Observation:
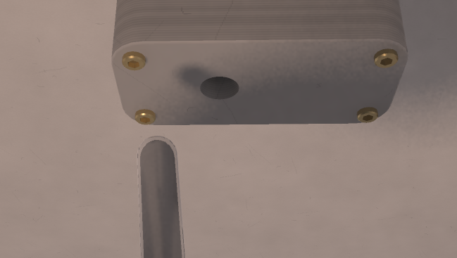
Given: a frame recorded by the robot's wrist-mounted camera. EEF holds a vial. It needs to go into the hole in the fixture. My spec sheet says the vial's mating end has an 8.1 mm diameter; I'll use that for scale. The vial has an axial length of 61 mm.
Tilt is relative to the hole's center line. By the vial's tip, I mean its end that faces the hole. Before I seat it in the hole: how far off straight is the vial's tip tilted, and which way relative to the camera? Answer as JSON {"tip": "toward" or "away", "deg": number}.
{"tip": "away", "deg": 5}
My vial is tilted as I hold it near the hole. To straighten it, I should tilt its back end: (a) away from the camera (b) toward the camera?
a
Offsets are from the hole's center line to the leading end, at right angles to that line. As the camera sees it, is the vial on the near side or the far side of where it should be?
the near side
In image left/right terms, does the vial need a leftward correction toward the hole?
No
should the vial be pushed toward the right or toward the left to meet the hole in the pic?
toward the right
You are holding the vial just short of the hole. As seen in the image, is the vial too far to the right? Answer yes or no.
No
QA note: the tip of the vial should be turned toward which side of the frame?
Right
